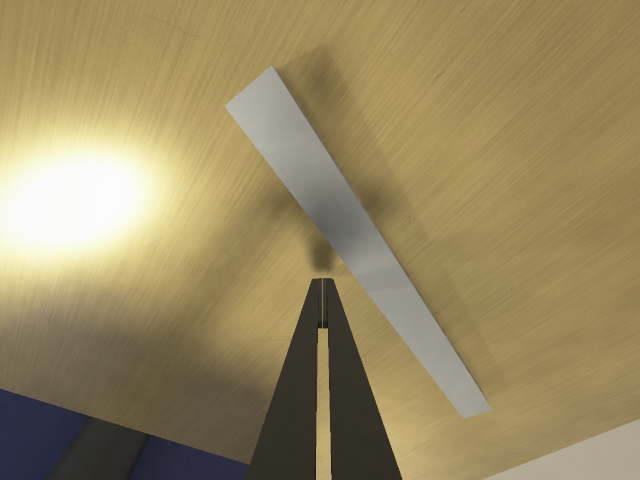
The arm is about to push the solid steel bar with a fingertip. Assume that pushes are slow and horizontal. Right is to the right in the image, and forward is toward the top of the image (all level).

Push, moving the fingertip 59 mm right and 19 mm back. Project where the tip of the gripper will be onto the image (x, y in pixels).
[433, 309]

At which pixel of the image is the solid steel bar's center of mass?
[401, 301]

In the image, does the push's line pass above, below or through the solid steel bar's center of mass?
Through it

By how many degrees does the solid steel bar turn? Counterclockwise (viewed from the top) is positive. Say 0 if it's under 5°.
0
